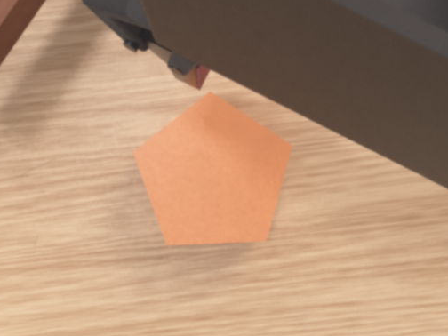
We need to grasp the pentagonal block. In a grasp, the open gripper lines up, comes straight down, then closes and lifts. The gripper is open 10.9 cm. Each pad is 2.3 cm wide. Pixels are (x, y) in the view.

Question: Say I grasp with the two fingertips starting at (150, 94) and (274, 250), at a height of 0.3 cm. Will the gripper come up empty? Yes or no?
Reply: No
